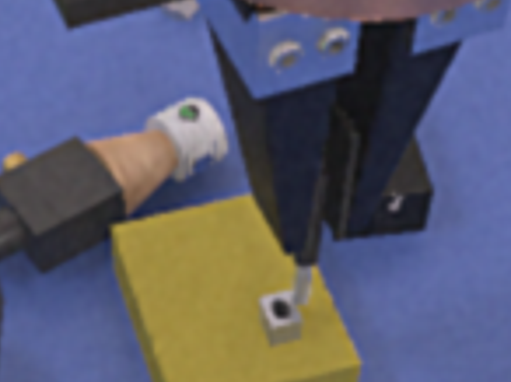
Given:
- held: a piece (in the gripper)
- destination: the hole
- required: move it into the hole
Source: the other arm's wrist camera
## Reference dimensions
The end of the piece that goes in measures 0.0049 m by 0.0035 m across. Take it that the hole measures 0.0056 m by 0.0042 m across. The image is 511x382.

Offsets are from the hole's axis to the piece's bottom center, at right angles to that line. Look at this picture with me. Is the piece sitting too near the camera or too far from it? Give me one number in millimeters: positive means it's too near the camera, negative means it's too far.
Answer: -3 mm
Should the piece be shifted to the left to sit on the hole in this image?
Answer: Yes
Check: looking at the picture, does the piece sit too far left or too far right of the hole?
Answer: Too far right
